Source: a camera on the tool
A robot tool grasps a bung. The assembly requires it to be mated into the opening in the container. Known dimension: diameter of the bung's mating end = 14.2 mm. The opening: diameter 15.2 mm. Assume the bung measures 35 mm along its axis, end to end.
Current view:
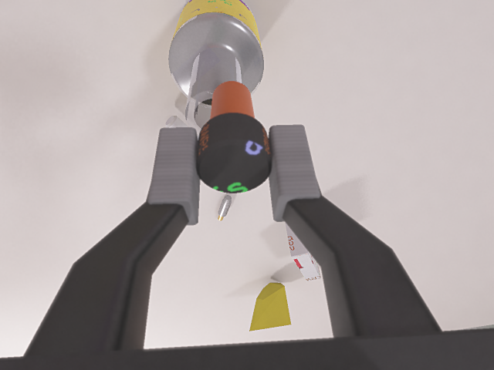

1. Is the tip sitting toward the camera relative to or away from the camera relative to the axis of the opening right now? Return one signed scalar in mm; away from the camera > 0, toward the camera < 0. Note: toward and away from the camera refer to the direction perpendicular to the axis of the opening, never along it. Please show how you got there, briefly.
Tip at (231, 99), opening at (215, 117)
Gap along the axis ≈ 0.6 mm
Pushed straight in, it lands at (231, 98)
Its miss has a component of 19.5 px toward the camera
Scale that way ≈ 2.46 px/mm
Offset = 19.5 / 2.46 = 7.9 mm
Final answer: -7.9
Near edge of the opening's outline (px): (214, 98)
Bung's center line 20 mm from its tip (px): (233, 135)
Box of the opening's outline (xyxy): [194, 98, 235, 133]
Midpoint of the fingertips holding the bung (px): (233, 142)
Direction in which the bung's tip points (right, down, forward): [-0.05, -0.75, 0.66]
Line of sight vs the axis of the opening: 35°
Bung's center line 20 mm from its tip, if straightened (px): (233, 135)
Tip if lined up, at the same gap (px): (215, 118)
